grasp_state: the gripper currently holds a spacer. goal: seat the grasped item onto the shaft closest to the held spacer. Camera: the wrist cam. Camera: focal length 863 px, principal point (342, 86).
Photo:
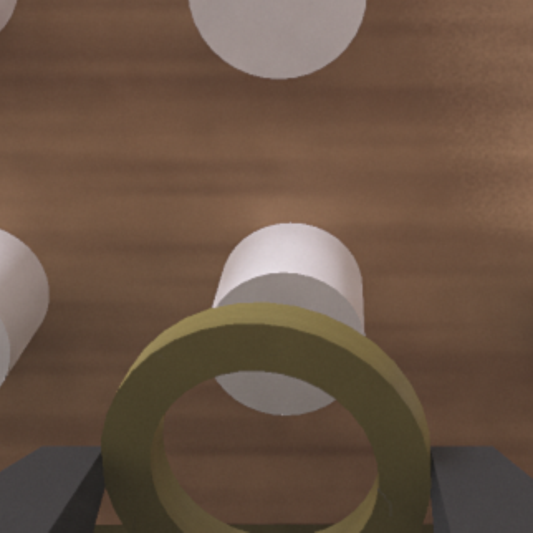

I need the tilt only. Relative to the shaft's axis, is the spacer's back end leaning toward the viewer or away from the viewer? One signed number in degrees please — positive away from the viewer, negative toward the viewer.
1
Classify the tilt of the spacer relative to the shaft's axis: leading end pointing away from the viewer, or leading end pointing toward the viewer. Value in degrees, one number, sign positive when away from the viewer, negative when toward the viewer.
-1
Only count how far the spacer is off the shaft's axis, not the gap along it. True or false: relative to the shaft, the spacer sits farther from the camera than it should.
True
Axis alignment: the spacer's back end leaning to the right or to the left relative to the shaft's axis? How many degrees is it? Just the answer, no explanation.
6° left
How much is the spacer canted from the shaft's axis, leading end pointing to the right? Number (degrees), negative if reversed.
6
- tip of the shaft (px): (284, 345)
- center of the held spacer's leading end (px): (270, 445)
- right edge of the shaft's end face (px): (364, 354)
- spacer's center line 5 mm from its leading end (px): (263, 472)
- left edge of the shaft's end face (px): (205, 336)
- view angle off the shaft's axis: 32°
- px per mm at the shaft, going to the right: 7.0
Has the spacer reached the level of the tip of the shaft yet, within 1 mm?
no
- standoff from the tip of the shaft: 18.2 mm
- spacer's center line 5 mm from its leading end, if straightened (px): (267, 473)
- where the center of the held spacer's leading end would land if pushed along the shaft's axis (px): (281, 361)
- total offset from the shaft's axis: 2.7 mm
